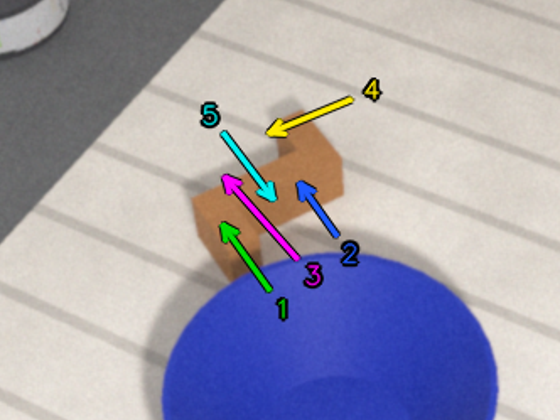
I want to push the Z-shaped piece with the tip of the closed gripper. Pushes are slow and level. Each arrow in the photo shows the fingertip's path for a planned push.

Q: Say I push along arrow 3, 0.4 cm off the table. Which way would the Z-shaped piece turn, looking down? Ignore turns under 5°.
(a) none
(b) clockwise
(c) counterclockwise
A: b
